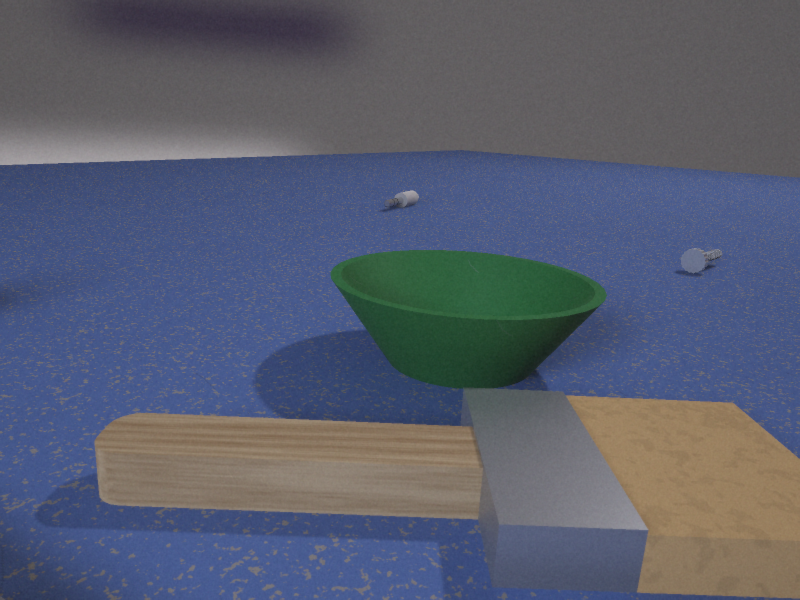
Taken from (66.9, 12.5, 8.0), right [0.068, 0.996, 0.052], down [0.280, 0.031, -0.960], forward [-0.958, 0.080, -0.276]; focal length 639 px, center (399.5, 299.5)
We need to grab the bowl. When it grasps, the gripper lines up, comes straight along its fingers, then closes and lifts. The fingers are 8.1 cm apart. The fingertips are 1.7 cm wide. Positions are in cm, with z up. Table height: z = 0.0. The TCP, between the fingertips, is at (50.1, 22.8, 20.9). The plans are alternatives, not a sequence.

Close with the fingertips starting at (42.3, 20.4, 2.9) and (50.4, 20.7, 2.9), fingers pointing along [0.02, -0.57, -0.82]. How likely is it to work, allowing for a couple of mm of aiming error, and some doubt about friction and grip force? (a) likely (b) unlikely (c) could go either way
b

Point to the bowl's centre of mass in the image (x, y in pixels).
(462, 324)

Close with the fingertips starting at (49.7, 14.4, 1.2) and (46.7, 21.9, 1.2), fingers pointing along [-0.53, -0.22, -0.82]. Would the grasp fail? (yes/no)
yes
